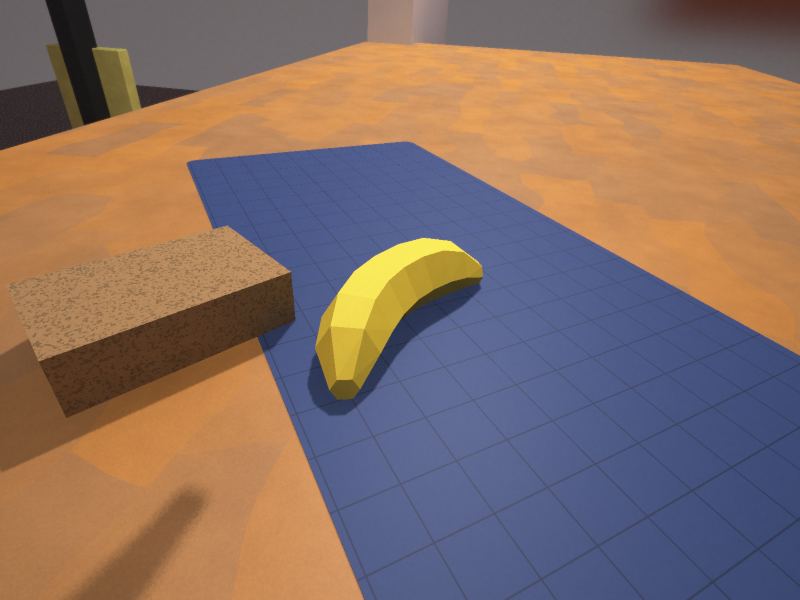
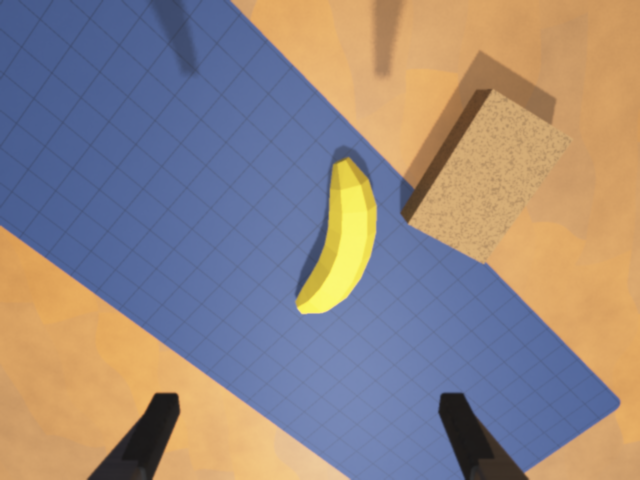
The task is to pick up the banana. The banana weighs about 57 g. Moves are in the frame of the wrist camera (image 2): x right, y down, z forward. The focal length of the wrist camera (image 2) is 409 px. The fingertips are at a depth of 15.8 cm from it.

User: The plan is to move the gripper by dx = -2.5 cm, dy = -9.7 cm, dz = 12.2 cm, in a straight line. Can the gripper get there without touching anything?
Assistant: No.

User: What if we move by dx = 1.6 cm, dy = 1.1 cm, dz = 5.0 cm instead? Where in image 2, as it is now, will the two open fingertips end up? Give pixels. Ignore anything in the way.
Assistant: (245, 386) and (441, 386)

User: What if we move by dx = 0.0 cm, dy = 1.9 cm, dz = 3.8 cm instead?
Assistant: (207, 411) and (415, 411)

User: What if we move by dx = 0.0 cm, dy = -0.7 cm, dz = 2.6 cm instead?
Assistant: (199, 364) and (422, 365)

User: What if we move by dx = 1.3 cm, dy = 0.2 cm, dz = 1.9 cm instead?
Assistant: (225, 389) and (456, 389)

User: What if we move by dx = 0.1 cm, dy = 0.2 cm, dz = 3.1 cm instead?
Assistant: (205, 380) and (422, 380)

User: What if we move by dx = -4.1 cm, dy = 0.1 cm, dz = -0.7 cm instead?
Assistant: (62, 412) and (334, 412)

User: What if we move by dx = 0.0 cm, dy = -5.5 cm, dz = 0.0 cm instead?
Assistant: (180, 260) and (438, 262)

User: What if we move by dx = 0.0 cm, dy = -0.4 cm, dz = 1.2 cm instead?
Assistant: (189, 382) and (430, 382)
